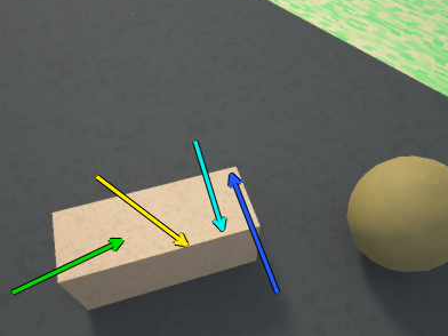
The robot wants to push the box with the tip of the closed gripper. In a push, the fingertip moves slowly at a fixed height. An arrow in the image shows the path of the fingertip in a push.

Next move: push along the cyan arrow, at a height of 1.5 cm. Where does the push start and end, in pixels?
From [195, 142] to [222, 228]

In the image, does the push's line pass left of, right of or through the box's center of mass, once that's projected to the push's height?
Right of it

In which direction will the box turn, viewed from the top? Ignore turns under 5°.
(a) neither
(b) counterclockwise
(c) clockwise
c
